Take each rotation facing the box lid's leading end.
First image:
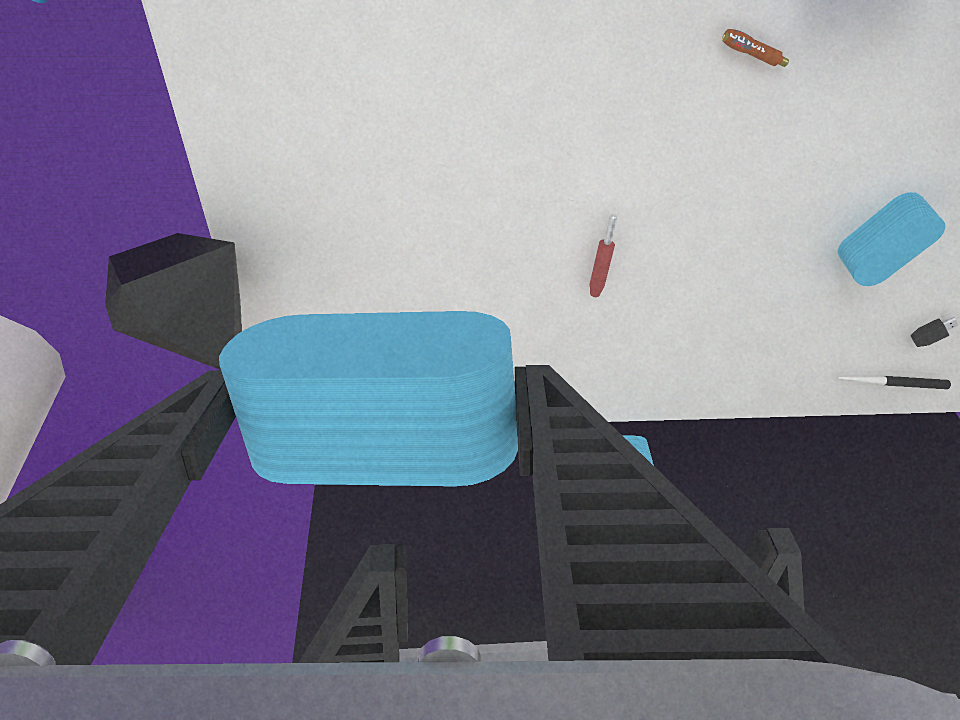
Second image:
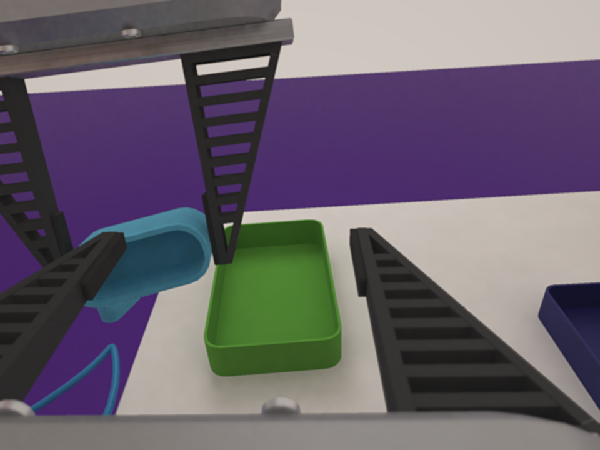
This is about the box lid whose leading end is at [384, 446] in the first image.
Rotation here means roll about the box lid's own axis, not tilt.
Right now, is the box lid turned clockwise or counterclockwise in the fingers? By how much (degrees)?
counterclockwise, 7°
